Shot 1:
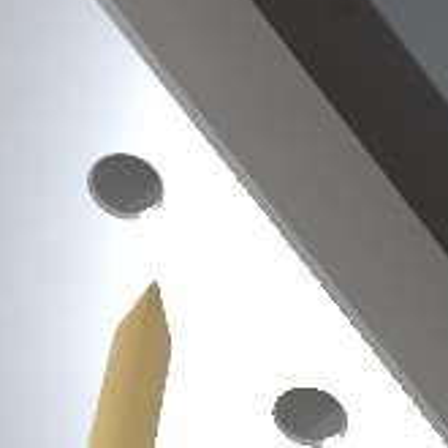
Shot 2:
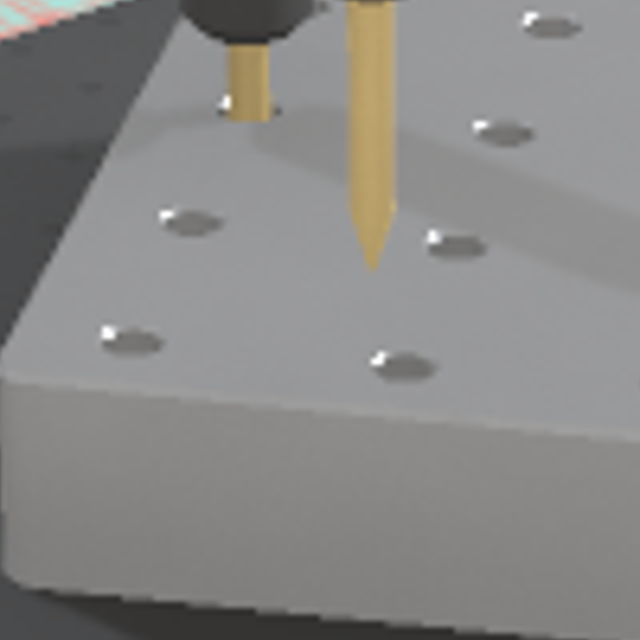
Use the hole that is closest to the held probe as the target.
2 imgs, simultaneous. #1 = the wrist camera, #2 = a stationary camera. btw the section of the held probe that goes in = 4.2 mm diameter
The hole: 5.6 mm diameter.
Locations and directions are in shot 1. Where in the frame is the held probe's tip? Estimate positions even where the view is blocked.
[154, 284]
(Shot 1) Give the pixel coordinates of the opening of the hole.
[125, 186]
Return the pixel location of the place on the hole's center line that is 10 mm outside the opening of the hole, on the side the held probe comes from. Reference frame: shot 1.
[100, 271]
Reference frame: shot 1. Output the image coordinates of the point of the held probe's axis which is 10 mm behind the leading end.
[134, 380]
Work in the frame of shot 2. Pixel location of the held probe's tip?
[372, 270]
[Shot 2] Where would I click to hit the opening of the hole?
[404, 366]
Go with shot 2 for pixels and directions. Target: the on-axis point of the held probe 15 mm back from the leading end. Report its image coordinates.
[371, 122]
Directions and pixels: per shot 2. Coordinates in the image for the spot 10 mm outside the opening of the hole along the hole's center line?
[403, 267]
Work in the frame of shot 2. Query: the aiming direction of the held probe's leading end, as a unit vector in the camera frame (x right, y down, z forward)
[-0.05, 0.78, 0.62]
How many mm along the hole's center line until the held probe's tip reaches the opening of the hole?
11.2 mm
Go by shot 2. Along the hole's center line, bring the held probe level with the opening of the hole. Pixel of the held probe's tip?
[373, 382]
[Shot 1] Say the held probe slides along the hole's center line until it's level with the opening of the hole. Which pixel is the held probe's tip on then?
[178, 188]
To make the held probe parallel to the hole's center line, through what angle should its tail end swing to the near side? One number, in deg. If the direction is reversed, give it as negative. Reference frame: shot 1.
-3.3
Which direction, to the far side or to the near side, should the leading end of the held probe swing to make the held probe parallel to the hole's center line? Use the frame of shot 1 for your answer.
Near side
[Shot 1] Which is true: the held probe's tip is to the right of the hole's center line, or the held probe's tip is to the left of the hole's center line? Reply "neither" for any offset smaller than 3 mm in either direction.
Right
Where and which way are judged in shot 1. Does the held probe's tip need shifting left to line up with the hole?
Yes
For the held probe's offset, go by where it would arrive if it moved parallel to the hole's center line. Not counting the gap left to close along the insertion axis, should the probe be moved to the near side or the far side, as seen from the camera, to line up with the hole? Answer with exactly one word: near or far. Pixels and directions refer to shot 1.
far
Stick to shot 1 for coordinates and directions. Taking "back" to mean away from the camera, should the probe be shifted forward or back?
back
